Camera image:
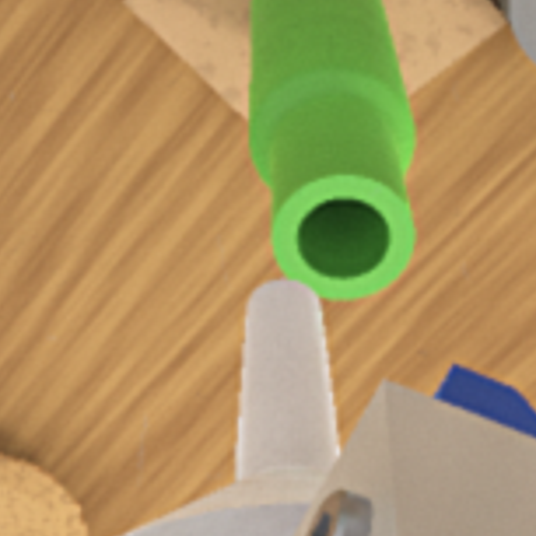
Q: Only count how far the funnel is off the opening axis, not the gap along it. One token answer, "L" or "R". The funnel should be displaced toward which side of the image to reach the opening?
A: R
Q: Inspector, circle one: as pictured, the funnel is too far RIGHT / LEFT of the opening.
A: Left
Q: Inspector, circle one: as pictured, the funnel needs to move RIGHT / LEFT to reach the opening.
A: Right
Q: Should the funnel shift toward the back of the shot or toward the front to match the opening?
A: Toward the back
